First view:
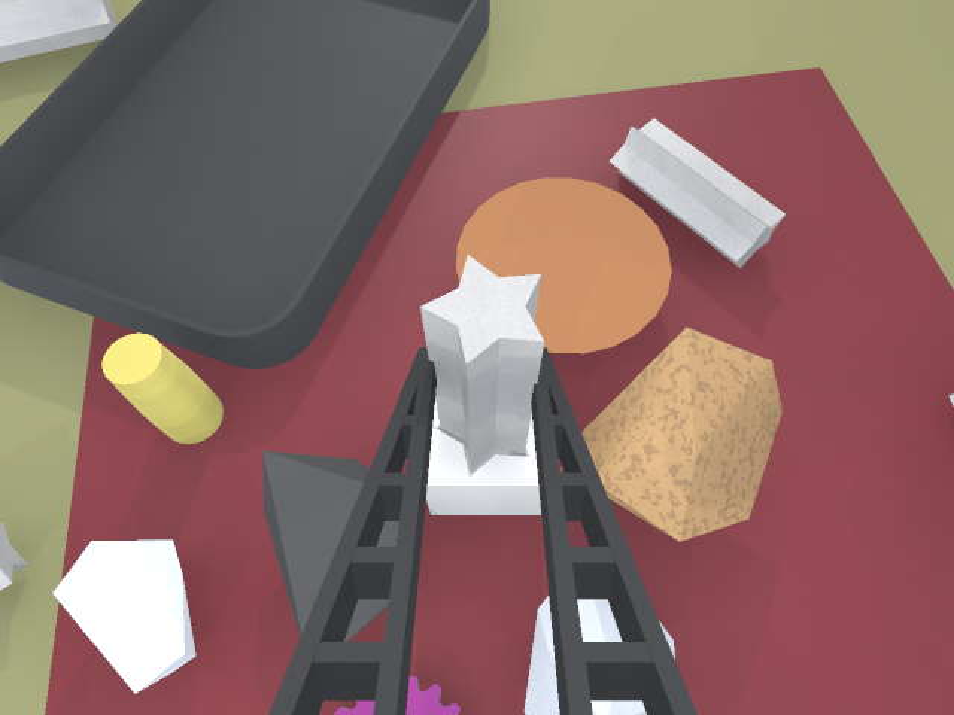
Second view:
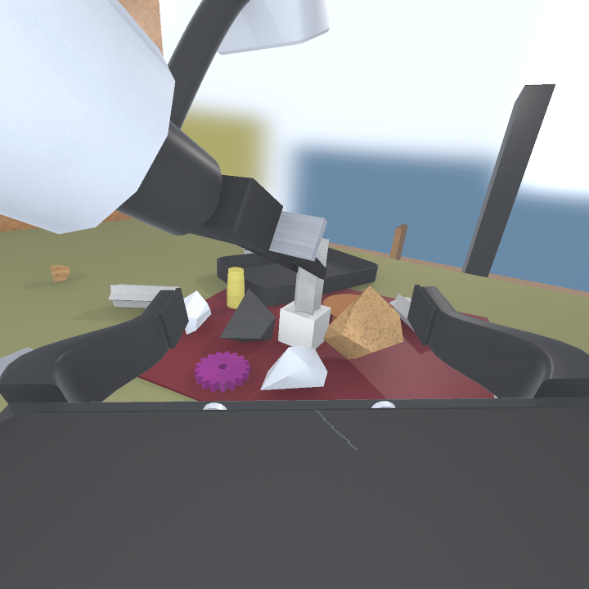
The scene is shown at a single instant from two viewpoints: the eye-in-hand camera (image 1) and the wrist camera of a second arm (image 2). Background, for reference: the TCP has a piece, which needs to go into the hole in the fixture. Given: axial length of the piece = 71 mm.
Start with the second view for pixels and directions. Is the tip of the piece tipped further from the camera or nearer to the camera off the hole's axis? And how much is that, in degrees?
0°
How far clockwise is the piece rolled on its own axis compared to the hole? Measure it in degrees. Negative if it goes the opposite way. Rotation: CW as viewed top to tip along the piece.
0
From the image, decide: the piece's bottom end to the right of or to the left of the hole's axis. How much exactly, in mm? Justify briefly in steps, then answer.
Tip at (306, 308), hole at (306, 308)
Gap along the axis ≈ 0.4 mm
Pushed straight in, it lands at (306, 308)
Its miss has a component of 0.0 px to the left
Scale that way ≈ 0.99 px/mm
Offset = 0.0 / 0.99 = 0.0 mm
=> 0.0 mm
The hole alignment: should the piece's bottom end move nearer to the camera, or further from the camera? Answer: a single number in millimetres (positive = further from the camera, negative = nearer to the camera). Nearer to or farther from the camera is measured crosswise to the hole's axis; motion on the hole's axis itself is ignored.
0.0
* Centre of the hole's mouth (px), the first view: (486, 427)
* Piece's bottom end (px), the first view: (486, 427)
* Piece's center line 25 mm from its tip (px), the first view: (486, 394)
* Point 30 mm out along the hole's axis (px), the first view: (486, 387)
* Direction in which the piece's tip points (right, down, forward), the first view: [0.00, 0.46, 0.89]
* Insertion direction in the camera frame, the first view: [0.00, 0.46, 0.89]
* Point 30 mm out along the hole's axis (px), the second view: (309, 280)
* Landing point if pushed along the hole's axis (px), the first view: (486, 427)
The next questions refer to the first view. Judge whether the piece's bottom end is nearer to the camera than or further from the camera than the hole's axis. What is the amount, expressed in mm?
0.0 mm
